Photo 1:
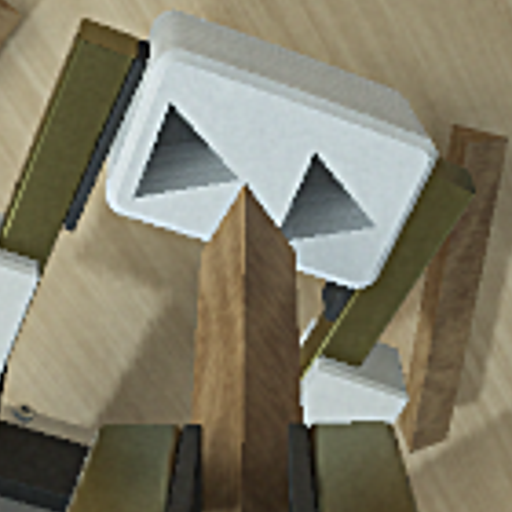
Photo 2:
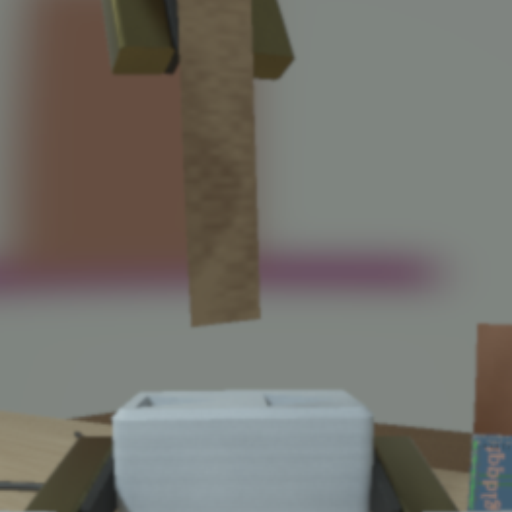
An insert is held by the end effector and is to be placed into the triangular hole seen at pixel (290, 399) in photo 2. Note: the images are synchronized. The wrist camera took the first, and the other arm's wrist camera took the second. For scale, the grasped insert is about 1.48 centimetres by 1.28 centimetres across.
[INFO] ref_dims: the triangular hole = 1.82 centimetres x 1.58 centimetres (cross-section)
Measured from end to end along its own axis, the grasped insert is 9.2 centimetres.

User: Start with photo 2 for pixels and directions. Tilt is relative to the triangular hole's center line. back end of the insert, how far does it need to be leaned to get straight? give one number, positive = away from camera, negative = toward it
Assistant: +9°
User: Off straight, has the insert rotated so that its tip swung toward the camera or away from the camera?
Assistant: Away from the camera
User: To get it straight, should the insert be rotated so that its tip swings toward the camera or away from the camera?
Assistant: Toward the camera
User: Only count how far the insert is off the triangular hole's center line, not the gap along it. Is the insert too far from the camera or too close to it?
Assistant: Too close to the camera, by 1.8 mm.
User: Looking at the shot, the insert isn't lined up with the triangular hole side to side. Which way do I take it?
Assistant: Right
